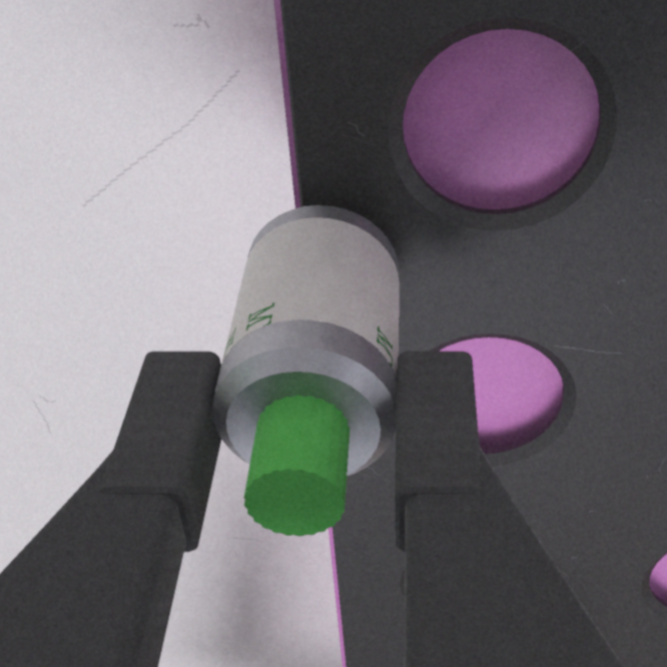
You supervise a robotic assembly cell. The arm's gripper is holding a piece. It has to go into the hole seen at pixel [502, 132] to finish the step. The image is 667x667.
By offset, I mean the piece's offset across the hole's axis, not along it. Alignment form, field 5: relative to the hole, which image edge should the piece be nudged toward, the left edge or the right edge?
Right edge
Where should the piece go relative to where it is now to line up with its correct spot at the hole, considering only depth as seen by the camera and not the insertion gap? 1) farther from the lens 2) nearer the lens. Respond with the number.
2
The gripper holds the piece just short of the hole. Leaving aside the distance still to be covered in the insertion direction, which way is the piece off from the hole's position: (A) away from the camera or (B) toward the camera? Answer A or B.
A
